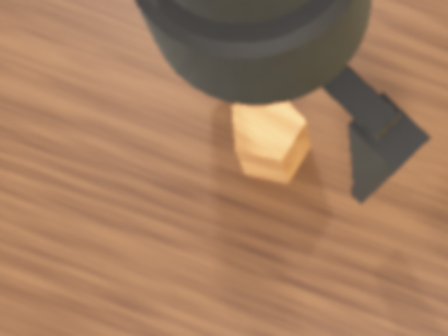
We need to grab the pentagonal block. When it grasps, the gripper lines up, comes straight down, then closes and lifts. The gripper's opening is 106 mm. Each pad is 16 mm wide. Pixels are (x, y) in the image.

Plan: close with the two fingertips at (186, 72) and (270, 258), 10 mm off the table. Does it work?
No
